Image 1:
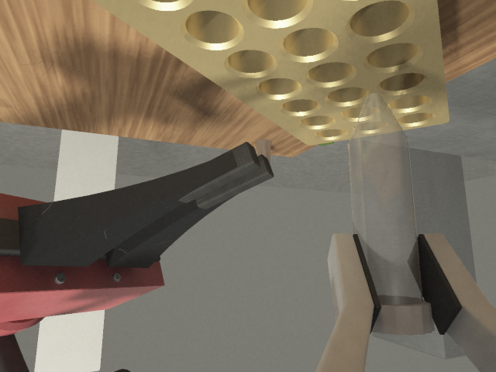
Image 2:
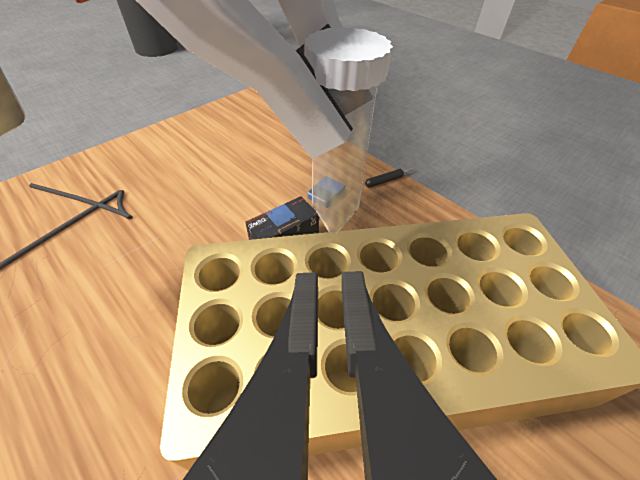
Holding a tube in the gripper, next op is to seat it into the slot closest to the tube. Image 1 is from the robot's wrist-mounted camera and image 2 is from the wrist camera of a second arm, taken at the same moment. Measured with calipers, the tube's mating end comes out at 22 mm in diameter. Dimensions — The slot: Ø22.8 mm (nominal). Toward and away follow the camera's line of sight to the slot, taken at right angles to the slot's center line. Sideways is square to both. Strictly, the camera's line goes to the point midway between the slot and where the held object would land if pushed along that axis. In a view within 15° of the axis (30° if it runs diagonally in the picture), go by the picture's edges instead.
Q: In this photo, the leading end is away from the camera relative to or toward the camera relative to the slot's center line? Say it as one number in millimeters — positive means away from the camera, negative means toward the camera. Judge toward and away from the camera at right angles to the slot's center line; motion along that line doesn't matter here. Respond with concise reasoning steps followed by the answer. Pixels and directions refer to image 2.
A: Image 2: leading end at (333, 229), slot at (327, 260)
Image 1: leading end at (373, 95), slot at (379, 23)
Let g be the gap along the axis, d the offset away from image 2's camera, and s the offset to the right in image 2
s ≈ 1.9 mm
In image 2 it looks 15.4 mm out along the axis: 0.61 g + 0.79 d - 0.01 s = 15.4
In image 1 it looks 26.0 mm out along the axis: 0.83 g + 0.04 d + 0.56 s = 26.0
Solving: g = 30.2 mm, d = -3.8 mm
=> -3.8
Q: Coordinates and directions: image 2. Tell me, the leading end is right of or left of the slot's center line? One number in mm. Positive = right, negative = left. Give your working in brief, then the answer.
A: Leading end at (333, 229), slot at (327, 260)
Gap along the axis ≈ 30.3 mm
Pushed straight in, it lands at (330, 265)
Its miss has a component of 3.3 px right
Scale that way ≈ 1.74 px/mm
Offset = 3.3 / 1.74 = 1.9 mm
=> +1.9
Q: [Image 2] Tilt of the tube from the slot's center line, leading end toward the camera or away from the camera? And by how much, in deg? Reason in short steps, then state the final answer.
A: If it were straight, the tube would be seen about 43° from end-on
It's seen about 43° from end-on
Its tail end leans 43 - 43 = 0°
=> 0 degrees
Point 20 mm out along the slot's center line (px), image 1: (382, 68)
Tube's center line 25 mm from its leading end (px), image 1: (378, 155)
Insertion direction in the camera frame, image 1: [0.00, -0.98, 0.19]
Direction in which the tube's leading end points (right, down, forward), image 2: [-0.02, 0.65, 0.76]
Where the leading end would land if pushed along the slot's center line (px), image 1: (369, 28)
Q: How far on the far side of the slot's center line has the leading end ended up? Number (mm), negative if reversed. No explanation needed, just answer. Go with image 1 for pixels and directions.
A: +1.7
